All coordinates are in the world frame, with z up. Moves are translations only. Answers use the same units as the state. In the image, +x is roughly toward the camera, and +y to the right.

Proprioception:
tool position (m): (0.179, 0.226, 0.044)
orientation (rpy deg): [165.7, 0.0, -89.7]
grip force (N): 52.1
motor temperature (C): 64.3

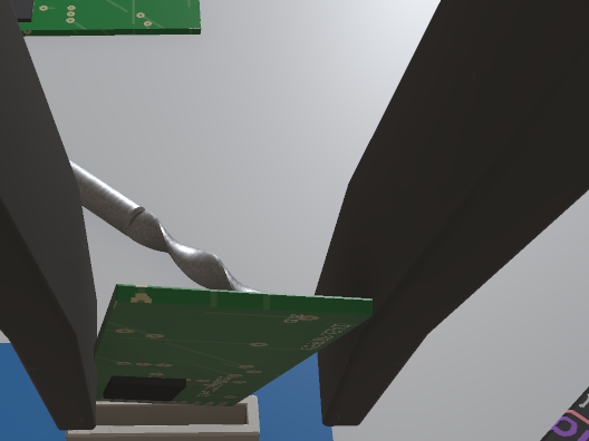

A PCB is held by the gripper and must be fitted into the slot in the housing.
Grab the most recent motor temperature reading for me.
64.3 C

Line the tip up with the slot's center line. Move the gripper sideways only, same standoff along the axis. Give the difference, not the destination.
(0.002, 0.001, 0.000)

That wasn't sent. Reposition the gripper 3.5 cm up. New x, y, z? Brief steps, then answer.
Now at (0.179, 0.226, 0.044)
Move by (0.000, 0.000, 0.035)
x: 0.179 + 0.000 = 0.179
y: 0.226 + 0.000 = 0.226
z: 0.044 + 0.035 = 0.079
Answer: (0.179, 0.226, 0.079)
